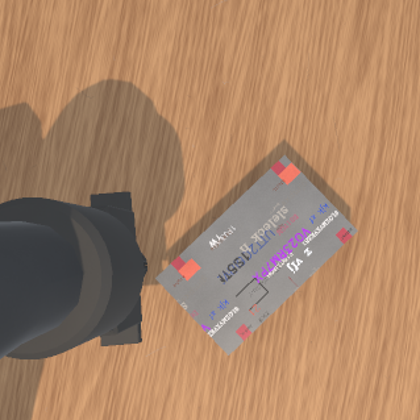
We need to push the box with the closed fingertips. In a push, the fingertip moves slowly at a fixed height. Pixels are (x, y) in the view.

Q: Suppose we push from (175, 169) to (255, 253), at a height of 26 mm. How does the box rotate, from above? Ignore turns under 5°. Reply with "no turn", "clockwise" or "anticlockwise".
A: no turn
